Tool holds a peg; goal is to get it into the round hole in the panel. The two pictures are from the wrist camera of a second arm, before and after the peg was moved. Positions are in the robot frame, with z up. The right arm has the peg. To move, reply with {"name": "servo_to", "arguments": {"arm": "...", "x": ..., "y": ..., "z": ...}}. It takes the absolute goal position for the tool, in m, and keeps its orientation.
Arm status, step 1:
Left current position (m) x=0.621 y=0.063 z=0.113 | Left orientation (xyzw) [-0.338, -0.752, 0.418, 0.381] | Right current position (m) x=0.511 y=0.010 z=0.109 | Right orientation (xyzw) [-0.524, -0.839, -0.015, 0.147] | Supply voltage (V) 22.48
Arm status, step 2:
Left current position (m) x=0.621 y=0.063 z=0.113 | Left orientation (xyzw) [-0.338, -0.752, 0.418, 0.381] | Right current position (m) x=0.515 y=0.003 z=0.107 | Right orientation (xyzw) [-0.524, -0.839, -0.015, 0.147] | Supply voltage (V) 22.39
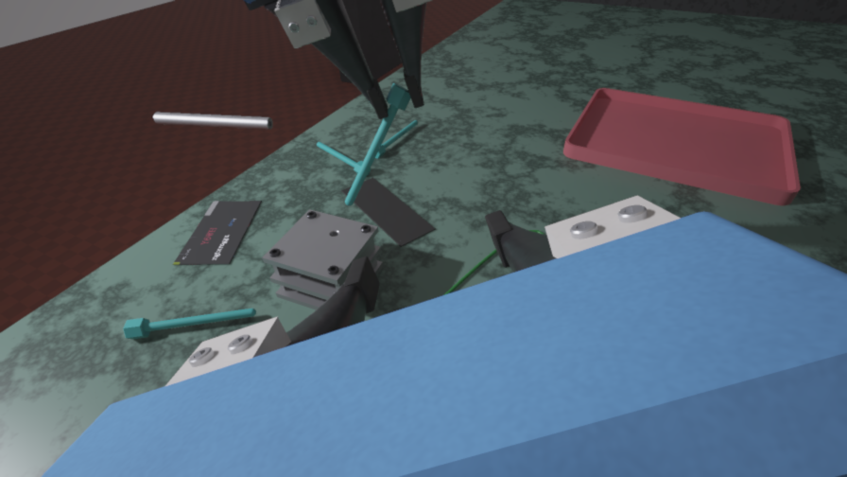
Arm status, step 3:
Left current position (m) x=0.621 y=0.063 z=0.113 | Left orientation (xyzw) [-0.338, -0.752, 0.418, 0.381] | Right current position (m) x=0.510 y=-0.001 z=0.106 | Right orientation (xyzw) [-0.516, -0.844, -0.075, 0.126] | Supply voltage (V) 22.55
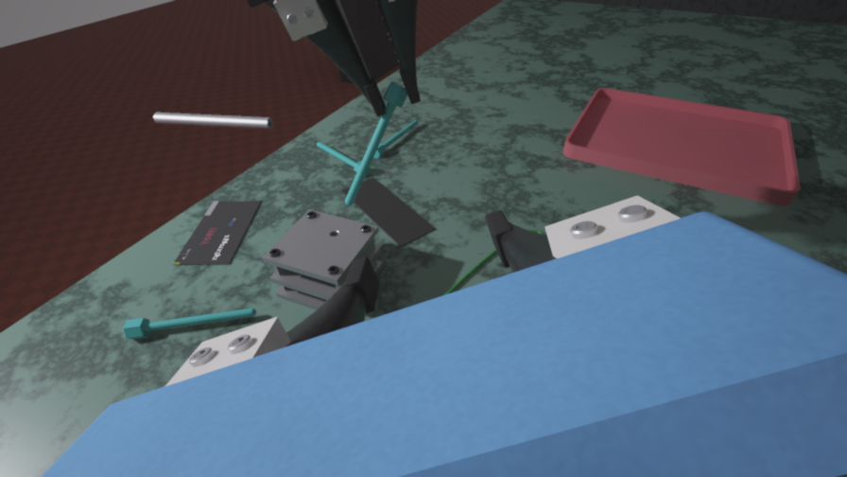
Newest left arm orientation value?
[-0.338, -0.752, 0.418, 0.381]
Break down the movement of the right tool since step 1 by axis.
x=-0.001 y=-0.011 z=-0.003
